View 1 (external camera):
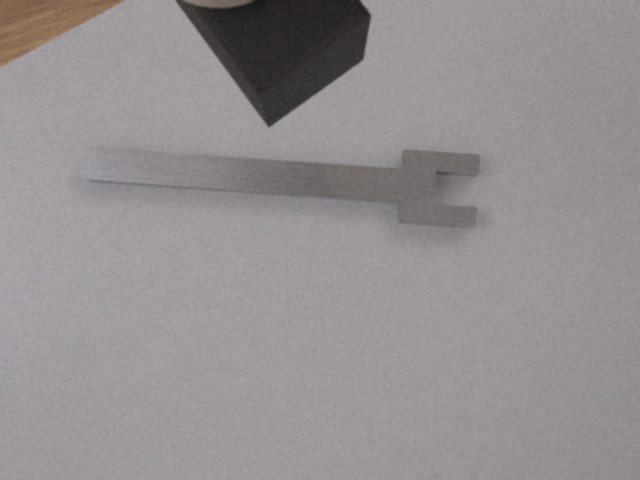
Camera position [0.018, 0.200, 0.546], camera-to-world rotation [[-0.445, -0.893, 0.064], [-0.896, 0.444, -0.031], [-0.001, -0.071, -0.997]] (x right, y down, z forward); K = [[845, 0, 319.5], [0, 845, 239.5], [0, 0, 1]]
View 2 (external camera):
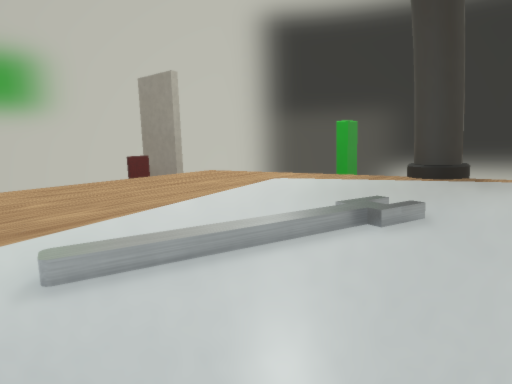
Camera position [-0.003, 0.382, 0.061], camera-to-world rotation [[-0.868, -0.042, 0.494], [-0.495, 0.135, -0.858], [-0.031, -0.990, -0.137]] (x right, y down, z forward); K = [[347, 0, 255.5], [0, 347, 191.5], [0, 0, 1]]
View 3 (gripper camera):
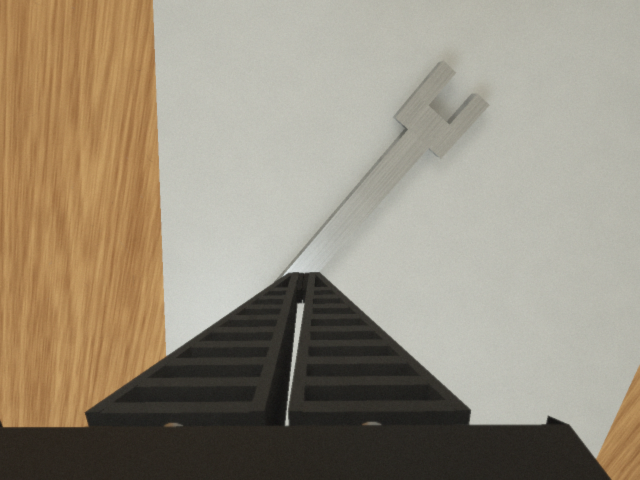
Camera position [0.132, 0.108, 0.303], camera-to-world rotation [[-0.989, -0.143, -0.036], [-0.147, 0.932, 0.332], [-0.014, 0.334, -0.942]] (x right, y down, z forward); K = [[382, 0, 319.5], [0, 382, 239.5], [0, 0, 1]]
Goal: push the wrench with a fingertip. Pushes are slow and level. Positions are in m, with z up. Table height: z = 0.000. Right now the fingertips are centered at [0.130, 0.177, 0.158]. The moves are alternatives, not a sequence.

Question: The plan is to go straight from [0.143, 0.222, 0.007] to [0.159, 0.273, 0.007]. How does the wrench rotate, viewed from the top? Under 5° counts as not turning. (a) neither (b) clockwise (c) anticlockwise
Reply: a

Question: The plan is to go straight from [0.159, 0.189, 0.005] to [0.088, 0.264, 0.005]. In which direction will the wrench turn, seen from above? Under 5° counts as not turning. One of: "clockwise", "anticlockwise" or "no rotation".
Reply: anticlockwise

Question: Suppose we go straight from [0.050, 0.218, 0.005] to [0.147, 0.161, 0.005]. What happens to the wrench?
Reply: It slides, and turns clockwise by about 35° (seen from above).

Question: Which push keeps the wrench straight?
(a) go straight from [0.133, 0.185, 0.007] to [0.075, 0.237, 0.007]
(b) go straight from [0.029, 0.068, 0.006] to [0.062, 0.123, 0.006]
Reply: (b)

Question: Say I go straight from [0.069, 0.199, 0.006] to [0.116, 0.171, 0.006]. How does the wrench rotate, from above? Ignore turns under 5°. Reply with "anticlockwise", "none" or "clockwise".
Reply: clockwise

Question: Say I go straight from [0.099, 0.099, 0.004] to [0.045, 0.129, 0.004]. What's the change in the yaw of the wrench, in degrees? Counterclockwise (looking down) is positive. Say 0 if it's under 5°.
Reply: -19

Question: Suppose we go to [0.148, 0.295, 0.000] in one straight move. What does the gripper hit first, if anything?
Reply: The wrench

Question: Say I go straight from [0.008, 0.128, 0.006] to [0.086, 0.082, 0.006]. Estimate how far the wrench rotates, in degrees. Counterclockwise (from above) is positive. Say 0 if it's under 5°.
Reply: 27

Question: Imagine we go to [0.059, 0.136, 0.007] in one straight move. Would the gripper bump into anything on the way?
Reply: Yes.

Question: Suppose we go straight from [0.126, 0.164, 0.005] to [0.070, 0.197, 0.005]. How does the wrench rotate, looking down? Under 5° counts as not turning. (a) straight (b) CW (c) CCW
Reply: c

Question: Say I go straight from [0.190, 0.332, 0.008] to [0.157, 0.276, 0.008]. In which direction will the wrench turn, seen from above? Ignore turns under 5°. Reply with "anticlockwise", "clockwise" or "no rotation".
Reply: no rotation

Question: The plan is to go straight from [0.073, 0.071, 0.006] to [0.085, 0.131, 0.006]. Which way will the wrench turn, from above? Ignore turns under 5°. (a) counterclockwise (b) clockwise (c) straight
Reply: c
